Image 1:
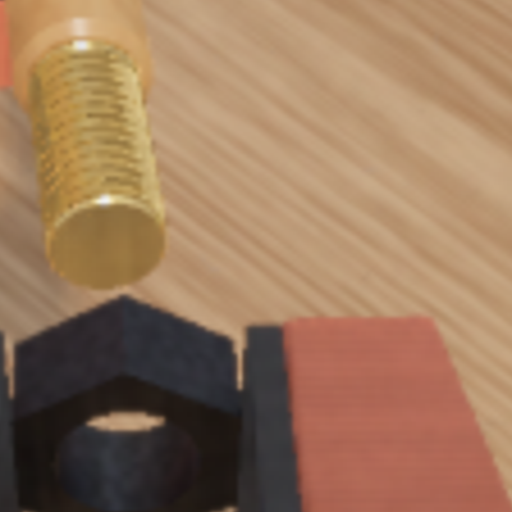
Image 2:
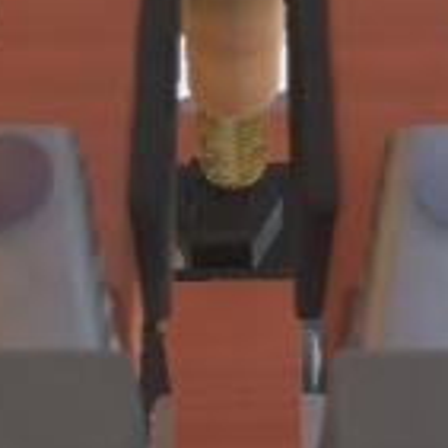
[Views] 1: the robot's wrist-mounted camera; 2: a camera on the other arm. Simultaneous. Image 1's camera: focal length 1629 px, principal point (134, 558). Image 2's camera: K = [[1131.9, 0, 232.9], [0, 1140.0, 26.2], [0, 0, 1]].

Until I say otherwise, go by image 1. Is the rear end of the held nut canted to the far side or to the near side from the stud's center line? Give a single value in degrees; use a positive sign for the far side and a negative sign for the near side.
-3
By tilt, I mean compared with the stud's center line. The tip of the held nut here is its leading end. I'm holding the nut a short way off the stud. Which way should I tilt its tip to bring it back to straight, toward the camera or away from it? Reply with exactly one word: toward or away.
toward
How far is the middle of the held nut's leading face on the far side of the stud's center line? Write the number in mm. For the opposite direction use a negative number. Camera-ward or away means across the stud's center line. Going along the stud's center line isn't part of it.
1.1
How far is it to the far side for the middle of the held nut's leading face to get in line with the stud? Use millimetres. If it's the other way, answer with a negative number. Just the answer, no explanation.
-1.1
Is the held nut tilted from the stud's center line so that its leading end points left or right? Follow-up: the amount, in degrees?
right, 5°
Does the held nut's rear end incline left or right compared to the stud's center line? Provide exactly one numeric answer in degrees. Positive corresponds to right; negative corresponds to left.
-5
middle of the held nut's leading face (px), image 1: (125, 382)
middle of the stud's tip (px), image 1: (107, 247)
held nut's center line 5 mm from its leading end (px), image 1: (127, 463)
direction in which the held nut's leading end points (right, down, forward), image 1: [-0.02, -0.77, 0.63]
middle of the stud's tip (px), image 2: (233, 158)
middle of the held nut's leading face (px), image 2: (220, 198)
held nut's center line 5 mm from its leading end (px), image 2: (223, 226)
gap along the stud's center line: 7.7 mm
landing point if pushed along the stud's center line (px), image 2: (220, 158)
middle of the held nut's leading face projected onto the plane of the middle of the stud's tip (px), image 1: (108, 265)
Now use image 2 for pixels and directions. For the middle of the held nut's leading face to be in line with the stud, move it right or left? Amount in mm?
right, 1.1 mm
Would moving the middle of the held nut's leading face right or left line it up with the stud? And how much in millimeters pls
right, 1.1 mm
